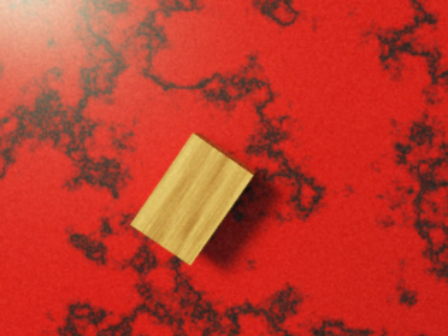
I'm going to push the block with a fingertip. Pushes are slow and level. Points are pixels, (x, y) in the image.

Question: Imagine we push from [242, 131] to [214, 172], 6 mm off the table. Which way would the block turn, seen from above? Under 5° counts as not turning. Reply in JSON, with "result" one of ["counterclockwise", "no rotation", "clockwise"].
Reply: {"result": "no rotation"}
